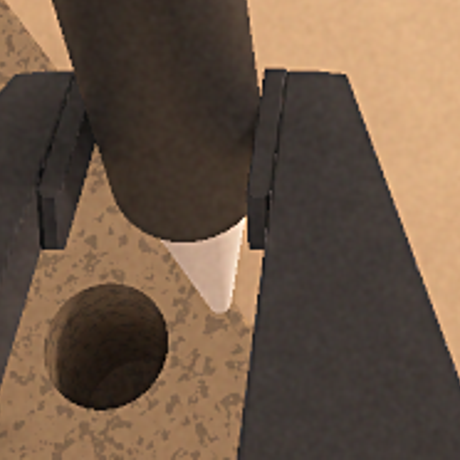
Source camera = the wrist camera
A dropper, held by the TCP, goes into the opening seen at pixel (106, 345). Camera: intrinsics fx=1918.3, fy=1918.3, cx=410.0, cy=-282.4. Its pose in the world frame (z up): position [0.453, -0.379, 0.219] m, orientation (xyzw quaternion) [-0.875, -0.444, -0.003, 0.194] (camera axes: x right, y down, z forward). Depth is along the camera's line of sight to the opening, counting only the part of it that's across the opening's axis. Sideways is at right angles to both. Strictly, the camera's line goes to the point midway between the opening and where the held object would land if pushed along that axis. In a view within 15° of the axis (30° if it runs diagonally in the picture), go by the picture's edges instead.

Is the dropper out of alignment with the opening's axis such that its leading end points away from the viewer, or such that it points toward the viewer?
Toward
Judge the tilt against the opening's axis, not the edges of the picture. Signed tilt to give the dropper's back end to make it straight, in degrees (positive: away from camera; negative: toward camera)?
-4°
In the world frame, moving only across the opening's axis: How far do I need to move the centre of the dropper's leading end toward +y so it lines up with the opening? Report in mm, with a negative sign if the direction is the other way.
-9
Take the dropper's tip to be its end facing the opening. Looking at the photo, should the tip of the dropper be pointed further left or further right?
It should be pointed further right.
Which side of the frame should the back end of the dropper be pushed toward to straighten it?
Left
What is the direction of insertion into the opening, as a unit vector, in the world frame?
[0.28, 0.00, -0.96]
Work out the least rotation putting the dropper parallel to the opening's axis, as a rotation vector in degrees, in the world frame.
[2, 3, 1]
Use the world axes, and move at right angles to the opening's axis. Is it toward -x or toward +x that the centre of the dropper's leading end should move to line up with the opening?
-x
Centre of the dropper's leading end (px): (219, 302)
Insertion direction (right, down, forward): [0.00, 0.54, 0.84]
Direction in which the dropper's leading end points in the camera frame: [0.00, 0.60, 0.80]
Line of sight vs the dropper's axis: 20°
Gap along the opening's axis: 12 mm
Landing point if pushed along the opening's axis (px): (231, 342)
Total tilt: 4°
